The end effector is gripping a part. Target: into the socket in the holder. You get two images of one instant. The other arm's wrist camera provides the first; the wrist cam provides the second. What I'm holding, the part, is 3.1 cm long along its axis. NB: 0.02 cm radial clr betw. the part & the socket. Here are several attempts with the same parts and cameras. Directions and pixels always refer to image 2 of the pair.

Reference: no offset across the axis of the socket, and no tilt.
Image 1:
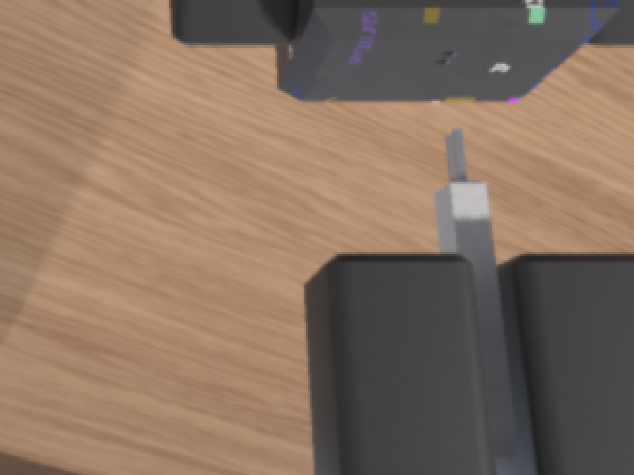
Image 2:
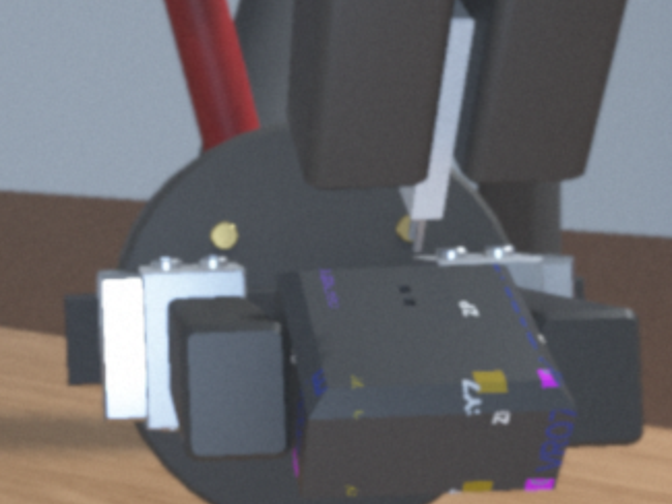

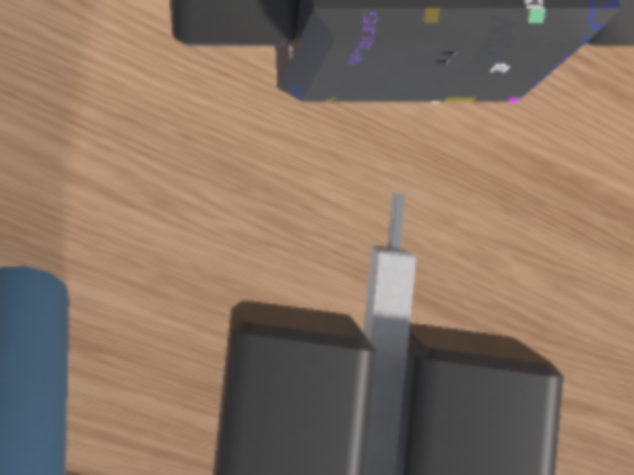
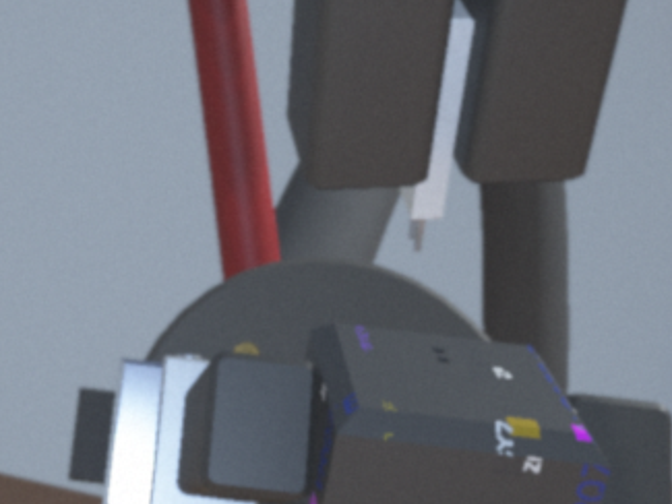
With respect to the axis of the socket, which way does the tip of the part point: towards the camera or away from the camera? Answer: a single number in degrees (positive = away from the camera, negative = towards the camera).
17
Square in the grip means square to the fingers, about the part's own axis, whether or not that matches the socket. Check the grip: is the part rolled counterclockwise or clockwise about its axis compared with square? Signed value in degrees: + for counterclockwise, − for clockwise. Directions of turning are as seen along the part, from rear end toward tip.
0
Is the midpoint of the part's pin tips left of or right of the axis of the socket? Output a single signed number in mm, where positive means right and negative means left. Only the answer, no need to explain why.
-5.9
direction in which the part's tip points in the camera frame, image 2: [0.03, 0.82, 0.57]

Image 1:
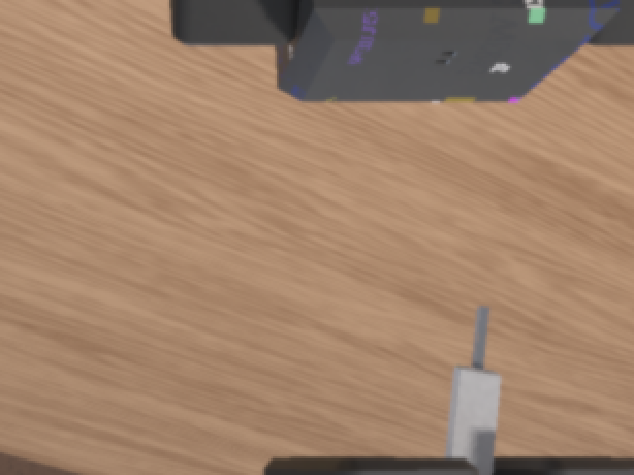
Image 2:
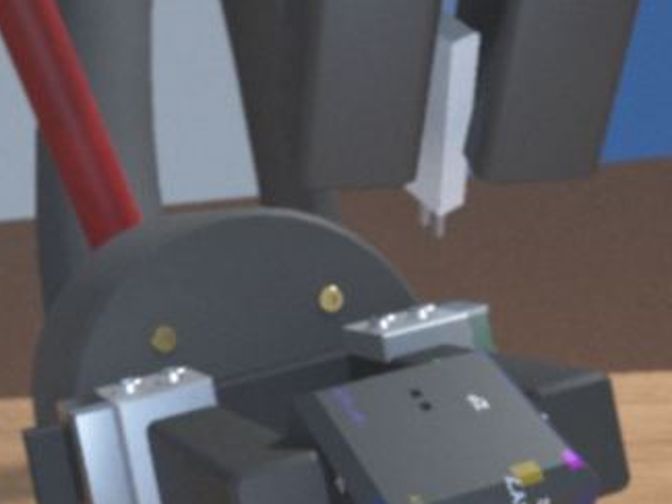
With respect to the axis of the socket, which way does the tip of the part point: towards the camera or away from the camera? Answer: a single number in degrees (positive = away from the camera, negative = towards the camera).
12
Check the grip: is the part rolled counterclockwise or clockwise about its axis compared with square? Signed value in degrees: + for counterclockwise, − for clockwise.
28
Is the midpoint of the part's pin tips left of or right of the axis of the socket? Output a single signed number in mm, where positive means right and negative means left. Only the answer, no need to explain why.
-2.1
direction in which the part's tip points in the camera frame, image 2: [0.15, 0.69, 0.71]

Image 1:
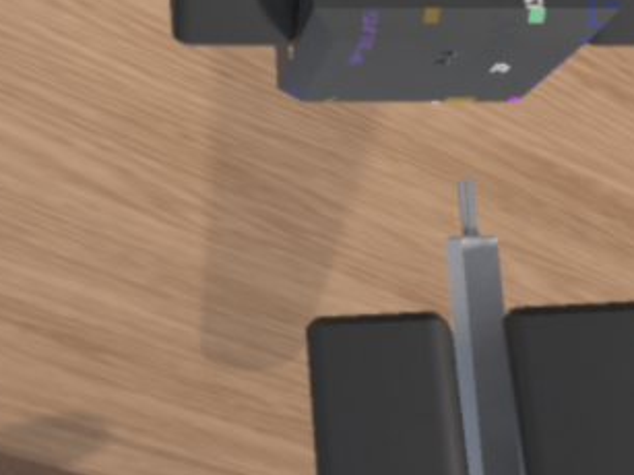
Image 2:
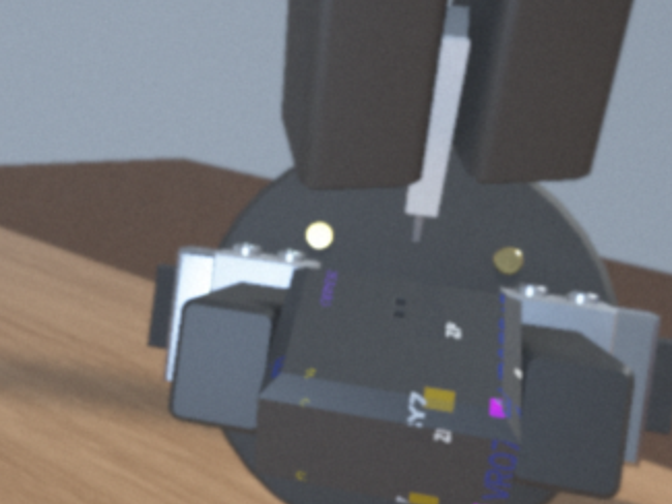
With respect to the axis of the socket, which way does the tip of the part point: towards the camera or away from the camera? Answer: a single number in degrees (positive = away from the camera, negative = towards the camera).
9
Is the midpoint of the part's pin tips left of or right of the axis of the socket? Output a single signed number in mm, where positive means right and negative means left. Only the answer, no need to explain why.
0.9
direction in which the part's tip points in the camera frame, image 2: [0.06, 0.72, 0.69]
